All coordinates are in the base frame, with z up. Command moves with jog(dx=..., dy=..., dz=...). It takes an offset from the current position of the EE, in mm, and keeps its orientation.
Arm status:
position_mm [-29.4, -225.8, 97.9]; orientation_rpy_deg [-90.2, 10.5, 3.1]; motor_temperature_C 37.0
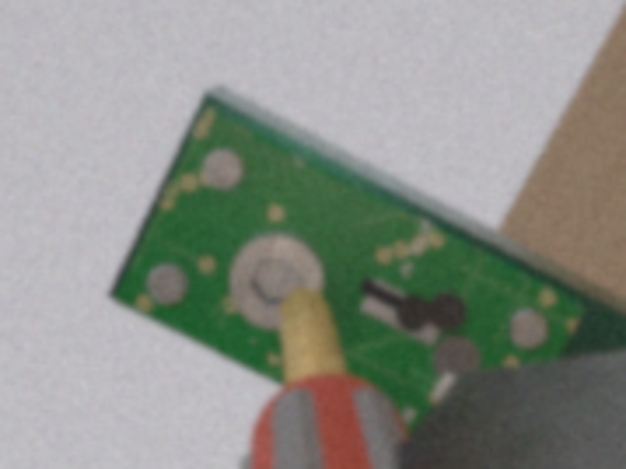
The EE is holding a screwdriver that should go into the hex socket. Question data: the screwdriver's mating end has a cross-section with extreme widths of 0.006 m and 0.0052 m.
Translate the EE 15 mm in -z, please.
jog(dx=0.0, dy=0.0, dz=-15.0)
